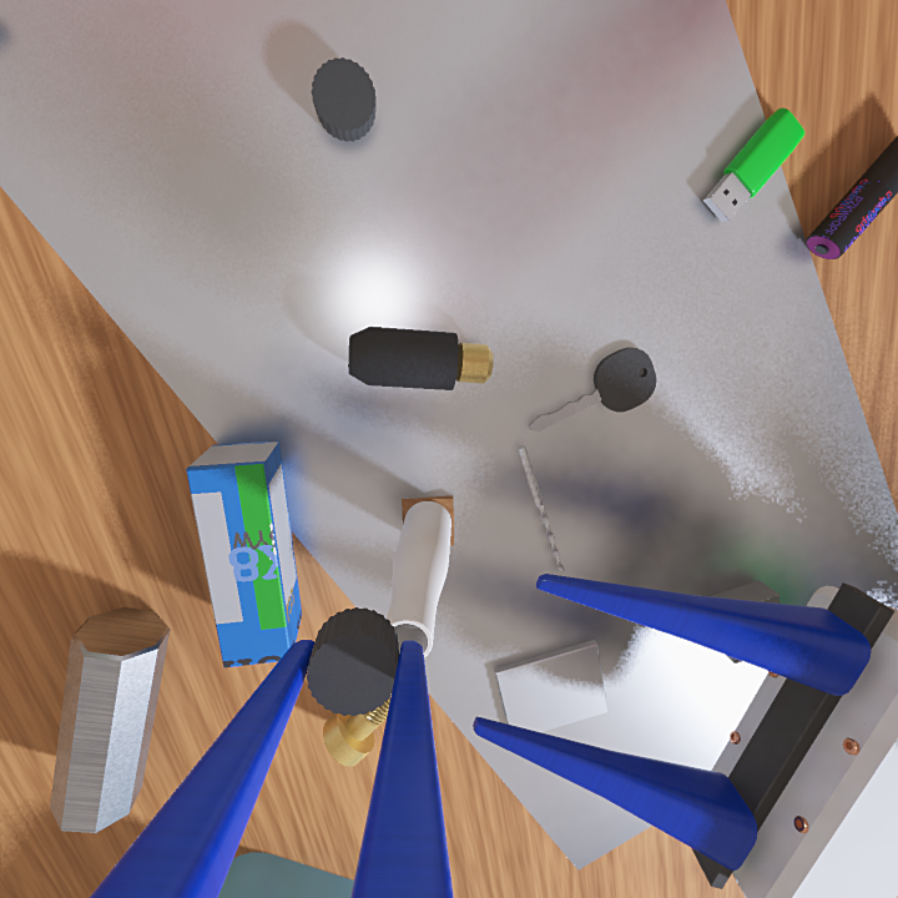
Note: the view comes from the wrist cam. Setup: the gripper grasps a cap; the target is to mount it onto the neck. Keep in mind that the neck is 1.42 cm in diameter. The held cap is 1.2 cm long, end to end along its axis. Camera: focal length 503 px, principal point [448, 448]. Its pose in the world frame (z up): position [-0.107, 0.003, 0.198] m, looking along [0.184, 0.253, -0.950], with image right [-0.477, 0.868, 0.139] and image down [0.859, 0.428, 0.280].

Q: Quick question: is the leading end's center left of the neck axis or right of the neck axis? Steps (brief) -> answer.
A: Leading end at [357, 645], neck at [407, 641]
Gap along the axis ≈ 16.5 mm
Pushed straight on, it lands at [369, 605]
Its miss has a component of 44.6 px left
Scale that way ≈ 3.63 px/mm
Offset = 44.6 / 3.63 = 12.3 mm
Final answer: Left

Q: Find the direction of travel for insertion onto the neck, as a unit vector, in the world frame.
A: [-0.09, 0.15, -0.98]

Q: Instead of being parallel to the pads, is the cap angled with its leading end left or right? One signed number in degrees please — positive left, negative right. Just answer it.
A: 8

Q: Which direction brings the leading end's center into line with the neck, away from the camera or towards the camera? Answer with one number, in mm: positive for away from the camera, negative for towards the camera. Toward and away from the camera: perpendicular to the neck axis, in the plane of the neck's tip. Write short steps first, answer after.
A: Leading end at [357, 645], neck at [407, 641]
Gap along the axis ≈ 16.5 mm
Pushed straight on, it lands at [369, 605]
Its miss has a component of 26.8 px towards the camera
Scale that way ≈ 3.1 px/mm
Offset = 26.8 / 3.1 = 8.6 mm
Final answer: 8.6

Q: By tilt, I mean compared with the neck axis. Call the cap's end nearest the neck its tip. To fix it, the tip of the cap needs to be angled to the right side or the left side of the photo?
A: It needs to be angled to the right side.

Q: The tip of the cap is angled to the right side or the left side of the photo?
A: It is angled to the left side.

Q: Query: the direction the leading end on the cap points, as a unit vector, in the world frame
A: [0.07, 0.08, -0.99]

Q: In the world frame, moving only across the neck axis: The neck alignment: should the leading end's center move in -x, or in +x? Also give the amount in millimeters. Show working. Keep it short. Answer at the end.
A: Move right ≈ 12.3 mm, along [-0.26, 0.95, 0.17]
Move away from the camera ≈ 8.6 mm, along [0.96, 0.27, -0.04]
x: 12.3 × -0.26 + 8.6 × 0.96 = 5.1 mm
Final answer: 5.1 mm +x

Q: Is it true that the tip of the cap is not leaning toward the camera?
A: Yes

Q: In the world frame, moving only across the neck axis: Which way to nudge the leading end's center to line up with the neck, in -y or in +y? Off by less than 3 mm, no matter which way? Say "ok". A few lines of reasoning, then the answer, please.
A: Move right ≈ 12.3 mm, along [-0.26, 0.95, 0.17]
Move away from the camera ≈ 8.6 mm, along [0.96, 0.27, -0.04]
y: 12.3 × 0.95 + 8.6 × 0.27 = 14.0 mm
Final answer: +y

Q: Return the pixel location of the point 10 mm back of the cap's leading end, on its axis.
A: [353, 671]

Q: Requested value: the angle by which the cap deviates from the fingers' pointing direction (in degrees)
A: 10

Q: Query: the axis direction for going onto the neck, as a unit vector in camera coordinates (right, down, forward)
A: [0.04, -0.29, 0.96]

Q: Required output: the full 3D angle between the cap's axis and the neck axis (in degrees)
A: 10
